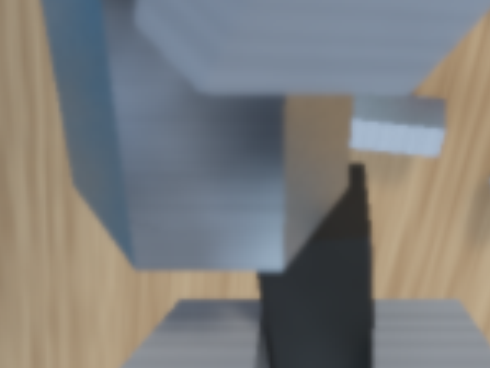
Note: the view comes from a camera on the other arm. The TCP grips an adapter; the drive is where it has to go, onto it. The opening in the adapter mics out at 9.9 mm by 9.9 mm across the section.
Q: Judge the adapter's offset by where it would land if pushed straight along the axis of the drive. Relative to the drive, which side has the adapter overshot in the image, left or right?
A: Left
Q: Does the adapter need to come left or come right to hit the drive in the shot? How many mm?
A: Right, 7 mm
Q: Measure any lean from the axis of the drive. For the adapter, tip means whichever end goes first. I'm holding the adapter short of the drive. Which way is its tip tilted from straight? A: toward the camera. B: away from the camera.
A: B
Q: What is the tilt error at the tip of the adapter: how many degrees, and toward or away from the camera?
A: 2° away from the camera
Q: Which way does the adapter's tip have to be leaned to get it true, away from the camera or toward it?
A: Toward
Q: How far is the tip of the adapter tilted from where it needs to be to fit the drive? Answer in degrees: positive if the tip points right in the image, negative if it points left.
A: -5°
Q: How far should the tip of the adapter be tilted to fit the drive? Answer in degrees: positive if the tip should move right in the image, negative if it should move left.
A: +5°
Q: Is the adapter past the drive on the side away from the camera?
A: No
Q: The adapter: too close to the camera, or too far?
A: Too close
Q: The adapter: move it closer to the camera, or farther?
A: Farther
